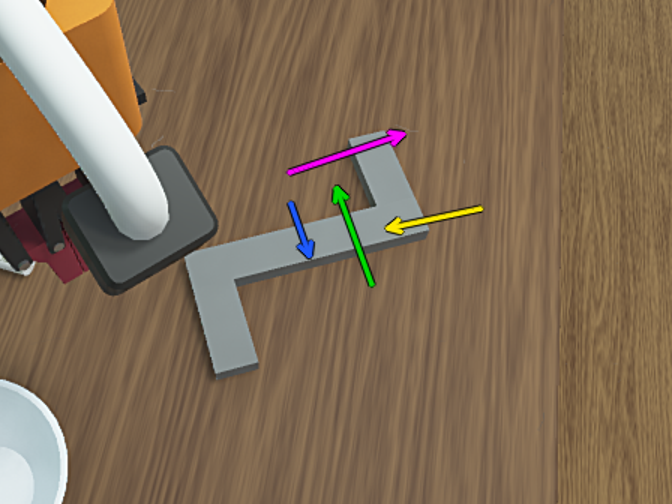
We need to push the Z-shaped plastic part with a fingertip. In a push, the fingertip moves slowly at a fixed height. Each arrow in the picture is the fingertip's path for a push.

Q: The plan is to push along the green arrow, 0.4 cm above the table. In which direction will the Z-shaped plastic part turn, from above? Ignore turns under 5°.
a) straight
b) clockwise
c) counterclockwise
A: c
